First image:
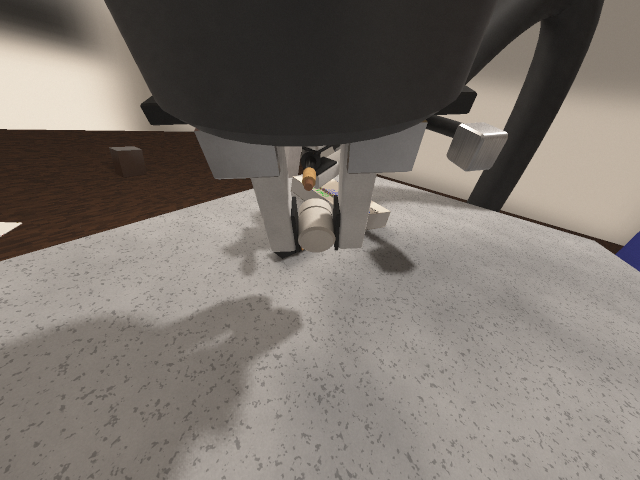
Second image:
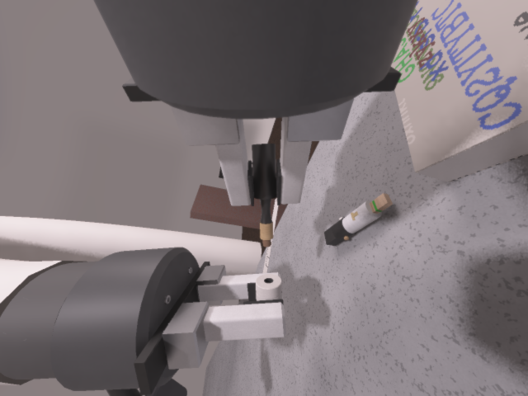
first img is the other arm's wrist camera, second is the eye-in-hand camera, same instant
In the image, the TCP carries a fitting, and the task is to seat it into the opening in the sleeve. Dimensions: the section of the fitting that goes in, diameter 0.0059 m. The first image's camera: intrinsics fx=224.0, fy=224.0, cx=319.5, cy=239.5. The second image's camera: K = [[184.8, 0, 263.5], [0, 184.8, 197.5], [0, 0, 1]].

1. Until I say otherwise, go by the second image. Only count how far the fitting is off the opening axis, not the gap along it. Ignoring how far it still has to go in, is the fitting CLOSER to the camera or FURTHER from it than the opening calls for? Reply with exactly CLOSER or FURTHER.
FURTHER

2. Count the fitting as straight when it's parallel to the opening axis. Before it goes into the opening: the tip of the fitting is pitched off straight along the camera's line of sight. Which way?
Away from the lens

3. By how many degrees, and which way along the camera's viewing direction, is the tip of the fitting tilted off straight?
4° away from the camera
